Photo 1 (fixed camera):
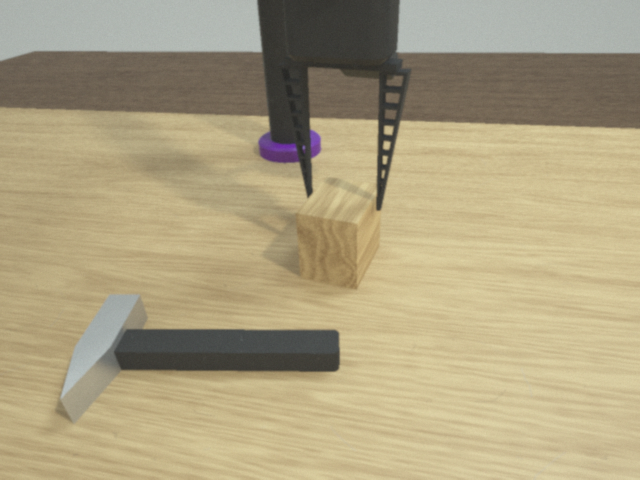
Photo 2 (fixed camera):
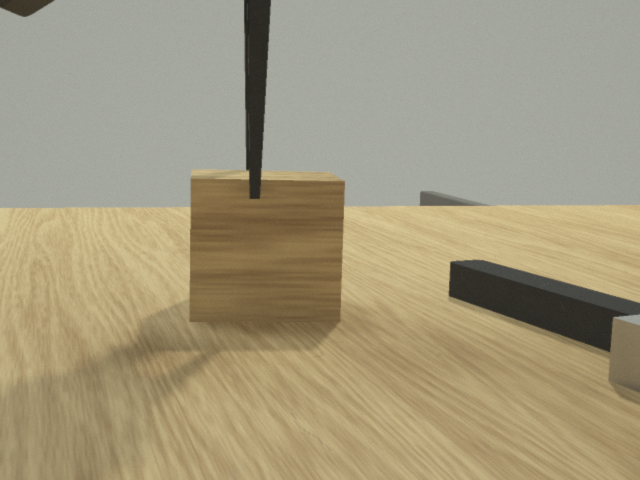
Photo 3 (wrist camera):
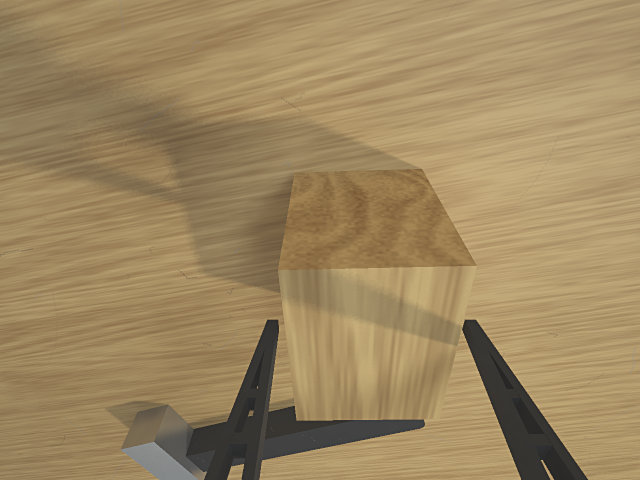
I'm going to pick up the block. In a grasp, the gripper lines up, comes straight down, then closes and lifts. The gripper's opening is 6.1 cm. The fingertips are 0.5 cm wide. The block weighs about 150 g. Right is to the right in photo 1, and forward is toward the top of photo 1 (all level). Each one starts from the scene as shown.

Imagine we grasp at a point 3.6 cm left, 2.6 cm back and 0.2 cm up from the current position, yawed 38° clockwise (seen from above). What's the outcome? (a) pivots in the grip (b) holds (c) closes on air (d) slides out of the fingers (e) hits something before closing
d

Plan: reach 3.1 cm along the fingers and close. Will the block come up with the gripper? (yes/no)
yes

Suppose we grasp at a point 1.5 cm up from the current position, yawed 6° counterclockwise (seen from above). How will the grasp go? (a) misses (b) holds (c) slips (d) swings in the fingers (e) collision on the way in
a

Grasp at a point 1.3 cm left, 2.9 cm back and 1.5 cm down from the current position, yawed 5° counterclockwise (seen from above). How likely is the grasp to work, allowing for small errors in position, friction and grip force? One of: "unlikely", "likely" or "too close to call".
likely

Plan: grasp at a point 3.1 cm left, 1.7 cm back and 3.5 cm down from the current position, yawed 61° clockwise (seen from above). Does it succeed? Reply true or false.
false

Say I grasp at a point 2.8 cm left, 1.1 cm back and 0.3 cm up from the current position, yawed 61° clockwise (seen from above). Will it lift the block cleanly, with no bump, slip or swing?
No

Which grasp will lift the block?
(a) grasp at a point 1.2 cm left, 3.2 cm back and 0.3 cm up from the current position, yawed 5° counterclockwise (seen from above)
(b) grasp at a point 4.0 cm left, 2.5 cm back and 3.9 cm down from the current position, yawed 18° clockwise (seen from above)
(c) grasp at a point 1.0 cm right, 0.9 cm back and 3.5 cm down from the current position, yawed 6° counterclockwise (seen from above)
(a)

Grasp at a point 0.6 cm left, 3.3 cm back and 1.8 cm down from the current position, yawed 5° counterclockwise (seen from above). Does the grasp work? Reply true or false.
false

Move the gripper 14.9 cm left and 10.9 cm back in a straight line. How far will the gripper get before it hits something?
About 0.9 cm
